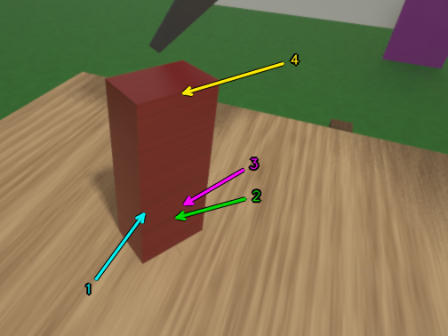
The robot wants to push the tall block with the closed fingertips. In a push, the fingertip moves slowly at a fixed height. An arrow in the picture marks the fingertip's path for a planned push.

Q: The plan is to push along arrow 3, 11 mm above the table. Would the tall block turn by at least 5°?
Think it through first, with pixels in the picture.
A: The push goes from (243, 170) to (184, 204).
In the picture, it goes mostly left.
The center of mass is at (161, 166). Projected to the push's height, it's at (161, 217).
The push's line passes through the center of mass.
Pushing left, through the center of mass, slides it with almost no turn.
Answer: No.
